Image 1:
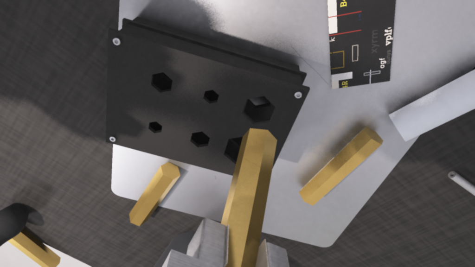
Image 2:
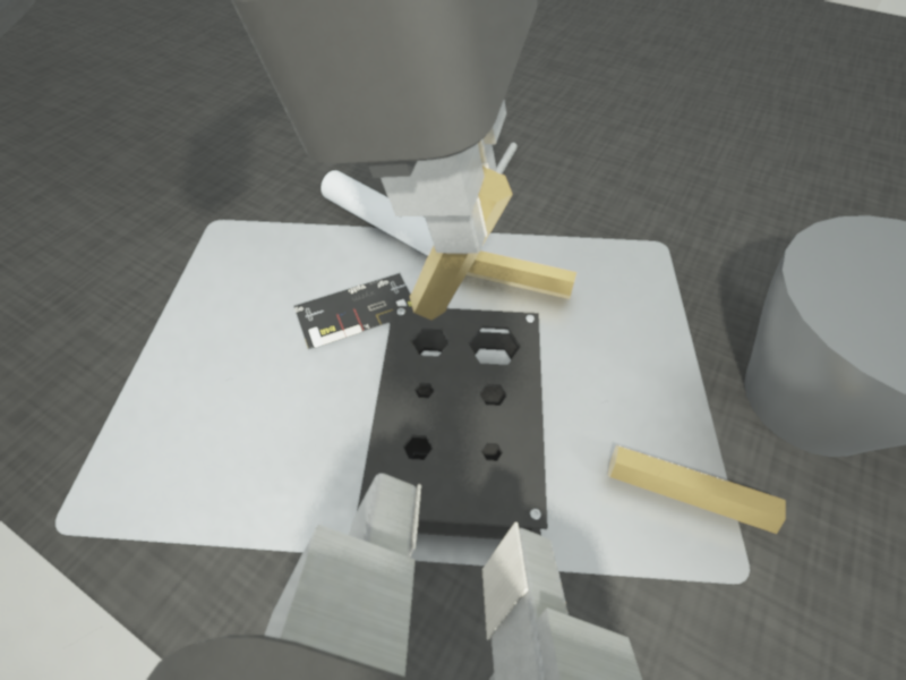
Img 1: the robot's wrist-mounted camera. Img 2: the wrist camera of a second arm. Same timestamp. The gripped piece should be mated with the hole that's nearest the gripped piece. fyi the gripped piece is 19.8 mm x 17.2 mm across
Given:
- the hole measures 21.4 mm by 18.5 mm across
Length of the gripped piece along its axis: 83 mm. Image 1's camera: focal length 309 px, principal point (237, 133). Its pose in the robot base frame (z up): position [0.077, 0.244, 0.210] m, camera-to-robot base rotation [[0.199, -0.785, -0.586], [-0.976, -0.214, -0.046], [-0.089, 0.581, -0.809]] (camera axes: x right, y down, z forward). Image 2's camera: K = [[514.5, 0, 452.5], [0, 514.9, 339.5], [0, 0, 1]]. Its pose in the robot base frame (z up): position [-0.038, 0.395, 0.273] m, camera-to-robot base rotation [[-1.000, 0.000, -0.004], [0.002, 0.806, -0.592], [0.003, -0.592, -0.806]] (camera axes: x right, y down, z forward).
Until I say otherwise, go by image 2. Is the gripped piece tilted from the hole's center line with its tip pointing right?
No

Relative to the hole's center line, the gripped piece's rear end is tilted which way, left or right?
Right

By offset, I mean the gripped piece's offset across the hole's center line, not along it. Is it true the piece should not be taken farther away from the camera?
Yes

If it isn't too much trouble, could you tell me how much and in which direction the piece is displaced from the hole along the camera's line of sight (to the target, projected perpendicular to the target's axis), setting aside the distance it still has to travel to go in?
1 mm away from the camera

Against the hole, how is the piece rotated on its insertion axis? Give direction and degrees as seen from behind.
Clockwise 10°

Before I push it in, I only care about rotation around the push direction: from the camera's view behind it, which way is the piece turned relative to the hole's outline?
Clockwise

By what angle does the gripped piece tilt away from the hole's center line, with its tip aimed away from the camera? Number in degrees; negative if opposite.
5

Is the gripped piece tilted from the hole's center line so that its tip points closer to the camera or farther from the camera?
Farther
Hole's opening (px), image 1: (258, 110)
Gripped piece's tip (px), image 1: (259, 138)
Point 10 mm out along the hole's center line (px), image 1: (258, 118)
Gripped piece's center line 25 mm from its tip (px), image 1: (251, 176)
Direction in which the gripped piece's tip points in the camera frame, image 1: [0.21, -0.79, 0.58]
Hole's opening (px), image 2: (430, 340)
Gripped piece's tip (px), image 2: (427, 304)
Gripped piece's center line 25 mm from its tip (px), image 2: (442, 274)
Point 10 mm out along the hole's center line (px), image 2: (429, 330)
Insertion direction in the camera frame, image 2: [0.00, 0.59, 0.81]
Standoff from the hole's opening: 30 mm
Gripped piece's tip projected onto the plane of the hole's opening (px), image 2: (429, 338)
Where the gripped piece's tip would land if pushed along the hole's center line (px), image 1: (261, 110)

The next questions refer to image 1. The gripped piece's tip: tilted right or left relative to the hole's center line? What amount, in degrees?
7° right
